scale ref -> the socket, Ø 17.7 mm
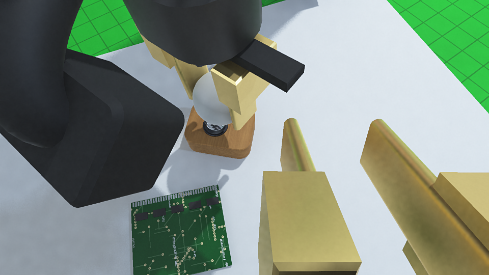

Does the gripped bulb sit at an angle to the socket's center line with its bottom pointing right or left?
left
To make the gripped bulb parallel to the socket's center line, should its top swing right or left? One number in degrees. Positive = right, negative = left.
-10
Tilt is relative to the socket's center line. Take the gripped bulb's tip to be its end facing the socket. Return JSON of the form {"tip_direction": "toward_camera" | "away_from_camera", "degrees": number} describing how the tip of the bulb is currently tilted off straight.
{"tip_direction": "away_from_camera", "degrees": 6}
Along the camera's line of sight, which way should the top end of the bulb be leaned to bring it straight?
Away from the camera
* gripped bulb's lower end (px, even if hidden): [215, 121]
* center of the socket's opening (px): [215, 124]
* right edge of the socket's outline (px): [225, 121]
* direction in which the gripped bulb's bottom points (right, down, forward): [-0.18, 0.37, 0.91]
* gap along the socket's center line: 2.9 mm
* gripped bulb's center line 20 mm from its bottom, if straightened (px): [212, 108]
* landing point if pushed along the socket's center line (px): [215, 123]
